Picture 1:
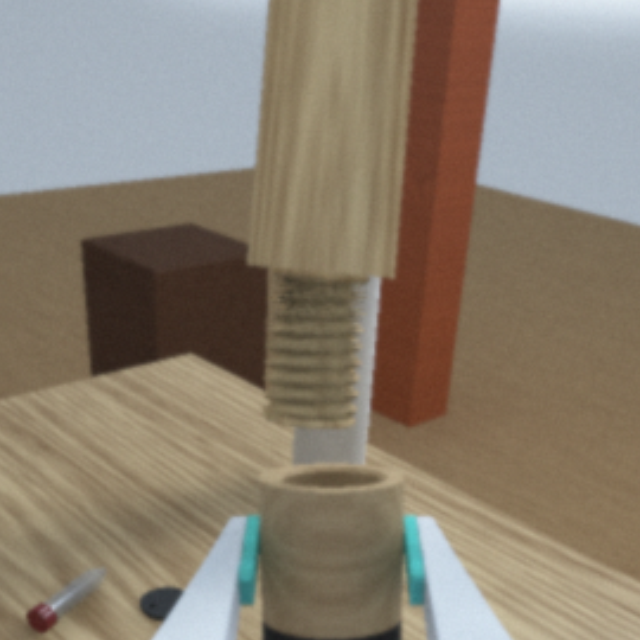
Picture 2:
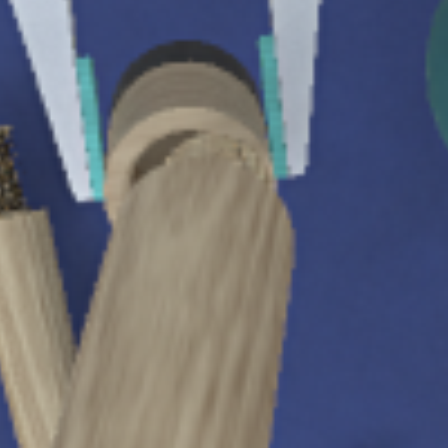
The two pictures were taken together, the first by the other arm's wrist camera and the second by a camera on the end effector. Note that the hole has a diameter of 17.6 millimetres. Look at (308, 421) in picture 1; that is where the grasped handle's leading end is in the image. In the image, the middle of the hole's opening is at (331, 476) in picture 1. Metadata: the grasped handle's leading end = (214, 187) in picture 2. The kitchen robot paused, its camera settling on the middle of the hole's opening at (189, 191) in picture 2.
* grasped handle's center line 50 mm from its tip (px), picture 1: (335, 89)
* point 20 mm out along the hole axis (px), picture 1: (331, 357)
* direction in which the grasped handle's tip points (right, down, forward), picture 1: [-0.09, 0.96, 0.28]
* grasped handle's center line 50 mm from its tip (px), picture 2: (187, 323)
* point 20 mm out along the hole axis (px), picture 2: (191, 239)
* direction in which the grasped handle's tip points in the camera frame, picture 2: [0.08, -0.46, 0.88]
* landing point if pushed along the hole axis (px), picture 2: (213, 165)
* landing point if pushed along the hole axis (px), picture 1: (309, 480)

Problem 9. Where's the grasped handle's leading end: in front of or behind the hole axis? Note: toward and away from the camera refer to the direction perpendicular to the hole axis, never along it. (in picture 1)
in front

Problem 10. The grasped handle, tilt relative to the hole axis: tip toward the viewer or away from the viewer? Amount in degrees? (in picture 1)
away, 1°

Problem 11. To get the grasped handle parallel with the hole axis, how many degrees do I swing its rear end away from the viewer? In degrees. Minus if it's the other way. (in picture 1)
+1

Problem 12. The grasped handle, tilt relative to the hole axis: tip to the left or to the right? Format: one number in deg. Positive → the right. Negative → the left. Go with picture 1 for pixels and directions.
-5
